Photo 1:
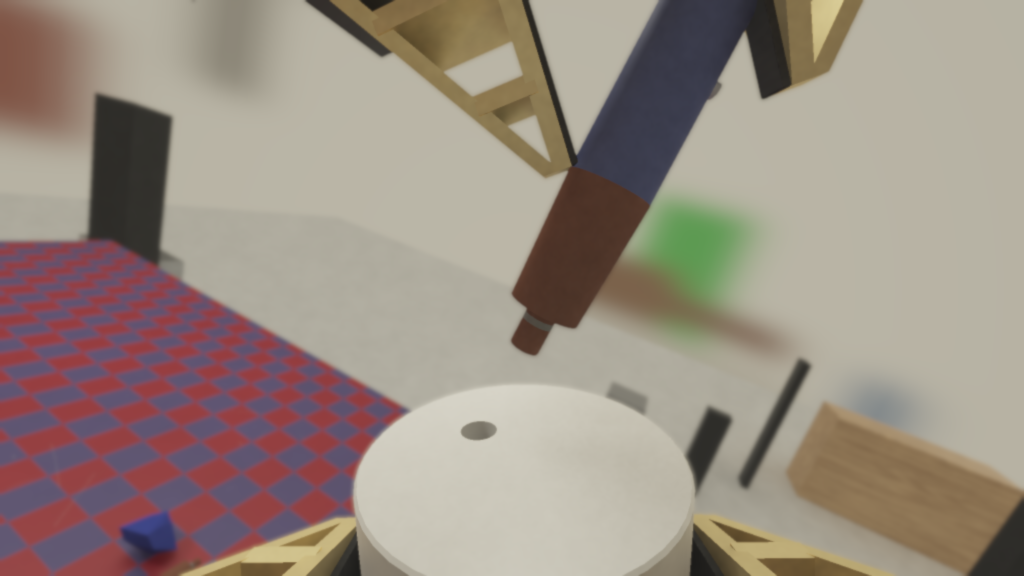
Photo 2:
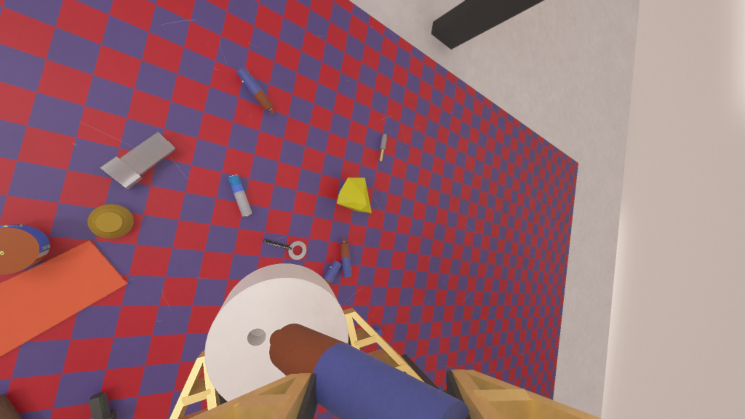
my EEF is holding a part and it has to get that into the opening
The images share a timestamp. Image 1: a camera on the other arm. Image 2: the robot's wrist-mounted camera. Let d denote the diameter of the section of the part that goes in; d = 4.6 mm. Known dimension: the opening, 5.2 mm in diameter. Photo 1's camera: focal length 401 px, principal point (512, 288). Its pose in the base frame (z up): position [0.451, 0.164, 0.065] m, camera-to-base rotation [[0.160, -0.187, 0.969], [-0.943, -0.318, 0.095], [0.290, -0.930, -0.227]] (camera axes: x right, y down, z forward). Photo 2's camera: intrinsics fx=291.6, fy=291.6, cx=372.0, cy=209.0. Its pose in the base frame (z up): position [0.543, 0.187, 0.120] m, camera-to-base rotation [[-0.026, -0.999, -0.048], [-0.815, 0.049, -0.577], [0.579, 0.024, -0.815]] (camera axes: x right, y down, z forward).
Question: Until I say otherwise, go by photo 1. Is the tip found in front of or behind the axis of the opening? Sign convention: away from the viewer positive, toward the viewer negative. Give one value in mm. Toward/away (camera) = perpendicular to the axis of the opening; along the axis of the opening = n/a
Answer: +2.7
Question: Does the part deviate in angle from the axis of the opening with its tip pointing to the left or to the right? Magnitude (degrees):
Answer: Left, 27°
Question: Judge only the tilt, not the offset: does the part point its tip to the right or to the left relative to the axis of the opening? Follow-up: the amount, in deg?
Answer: Left, 27°
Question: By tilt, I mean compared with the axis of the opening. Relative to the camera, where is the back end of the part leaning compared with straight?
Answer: Toward the camera
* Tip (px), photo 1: (523, 347)
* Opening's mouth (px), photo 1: (478, 430)
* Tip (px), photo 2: (277, 338)
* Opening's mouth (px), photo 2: (256, 337)
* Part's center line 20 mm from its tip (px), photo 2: (321, 364)
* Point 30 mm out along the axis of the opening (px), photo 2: (243, 406)
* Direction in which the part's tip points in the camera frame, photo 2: [-0.70, 0.03, 0.71]
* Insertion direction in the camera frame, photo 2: [-0.29, -0.04, 0.96]
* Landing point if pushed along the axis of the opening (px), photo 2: (278, 320)
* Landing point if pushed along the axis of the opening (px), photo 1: (525, 419)
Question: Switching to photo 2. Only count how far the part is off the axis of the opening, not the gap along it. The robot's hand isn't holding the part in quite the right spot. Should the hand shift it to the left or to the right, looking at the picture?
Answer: It should shift it to the left.
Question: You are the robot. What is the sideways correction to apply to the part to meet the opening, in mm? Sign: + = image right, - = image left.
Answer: -5.5 mm
